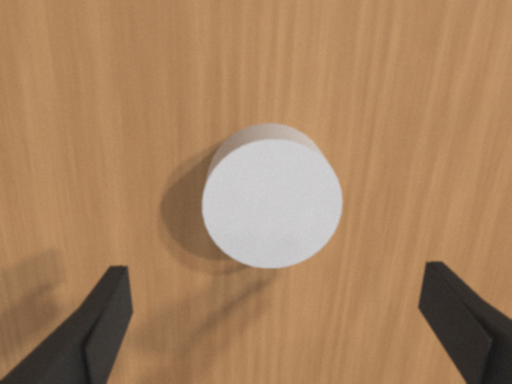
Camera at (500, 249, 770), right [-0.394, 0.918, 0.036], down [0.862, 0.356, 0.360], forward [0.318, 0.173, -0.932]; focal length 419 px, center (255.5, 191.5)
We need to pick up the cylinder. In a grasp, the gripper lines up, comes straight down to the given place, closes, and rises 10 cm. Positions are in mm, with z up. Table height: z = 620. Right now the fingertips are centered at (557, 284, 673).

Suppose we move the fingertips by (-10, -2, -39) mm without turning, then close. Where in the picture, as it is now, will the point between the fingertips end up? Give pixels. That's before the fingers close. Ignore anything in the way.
(275, 200)

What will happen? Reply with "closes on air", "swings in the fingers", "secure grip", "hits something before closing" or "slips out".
secure grip
